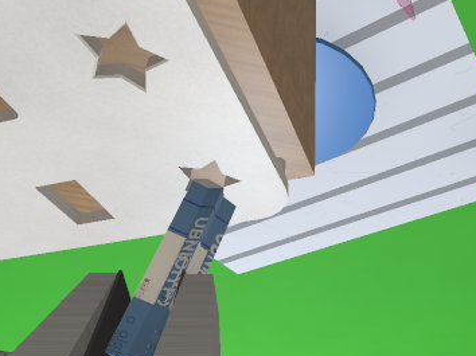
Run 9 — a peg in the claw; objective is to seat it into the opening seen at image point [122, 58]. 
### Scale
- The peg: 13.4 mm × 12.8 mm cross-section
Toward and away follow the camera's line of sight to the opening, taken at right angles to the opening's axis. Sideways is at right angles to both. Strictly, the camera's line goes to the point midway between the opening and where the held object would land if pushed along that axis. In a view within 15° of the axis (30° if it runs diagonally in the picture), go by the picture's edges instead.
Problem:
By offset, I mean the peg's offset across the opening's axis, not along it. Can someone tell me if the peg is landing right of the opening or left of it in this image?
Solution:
It's landing right of it.
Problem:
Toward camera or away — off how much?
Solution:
34.2 mm away from the camera.
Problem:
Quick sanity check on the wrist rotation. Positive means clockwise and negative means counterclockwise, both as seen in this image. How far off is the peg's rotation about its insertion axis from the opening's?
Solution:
17°
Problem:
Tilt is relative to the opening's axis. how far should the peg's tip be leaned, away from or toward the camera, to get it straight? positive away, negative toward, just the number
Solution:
+11°
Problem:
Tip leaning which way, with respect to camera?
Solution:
Toward the camera.
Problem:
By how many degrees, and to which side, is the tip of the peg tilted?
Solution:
13° to the right
